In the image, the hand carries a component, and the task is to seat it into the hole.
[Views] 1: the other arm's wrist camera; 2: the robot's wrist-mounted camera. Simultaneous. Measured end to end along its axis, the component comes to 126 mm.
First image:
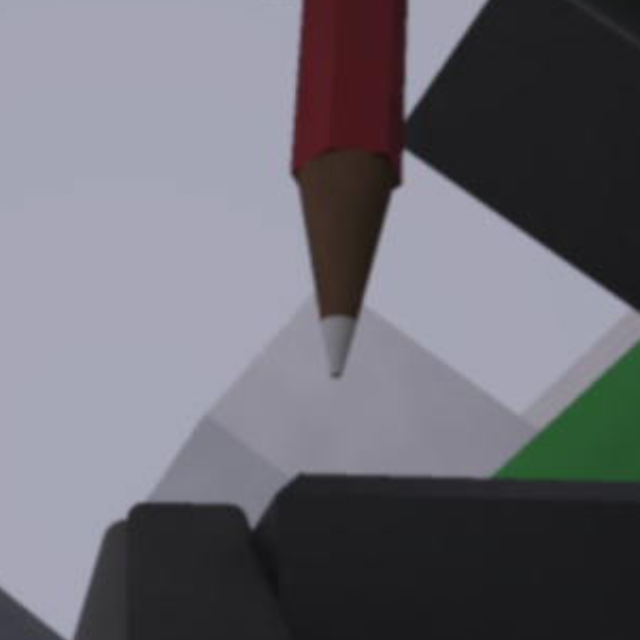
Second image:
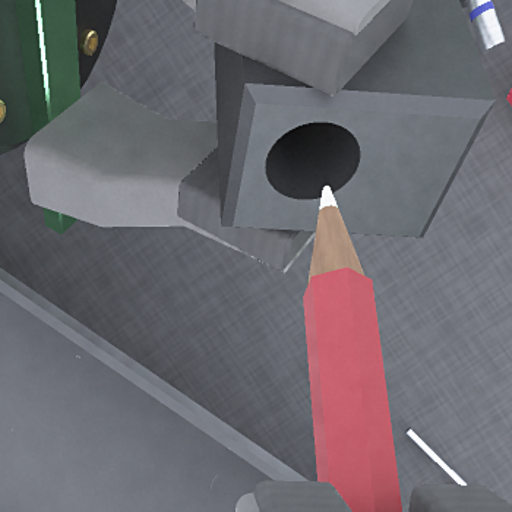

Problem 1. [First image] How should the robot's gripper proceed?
Swing the component's rear end 5° left, pivoting on its leading end. Shift the component 4.3 mm right. Then guide it straight in.
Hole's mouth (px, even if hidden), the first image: (404, 516)
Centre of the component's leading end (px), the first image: (335, 375)
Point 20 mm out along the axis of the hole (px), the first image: (387, 266)
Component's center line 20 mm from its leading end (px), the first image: (347, 147)
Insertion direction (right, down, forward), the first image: [-0.02, 0.95, -0.30]
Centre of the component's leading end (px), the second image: (326, 188)
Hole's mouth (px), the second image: (312, 163)
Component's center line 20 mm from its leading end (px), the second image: (338, 307)
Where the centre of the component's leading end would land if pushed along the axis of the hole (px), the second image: (318, 138)
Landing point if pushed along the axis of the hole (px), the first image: (342, 514)

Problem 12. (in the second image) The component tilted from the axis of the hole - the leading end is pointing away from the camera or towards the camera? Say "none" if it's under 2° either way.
Towards

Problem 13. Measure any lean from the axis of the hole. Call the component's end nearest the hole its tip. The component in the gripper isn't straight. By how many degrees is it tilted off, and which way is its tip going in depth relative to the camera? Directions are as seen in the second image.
5°, tip toward the camera
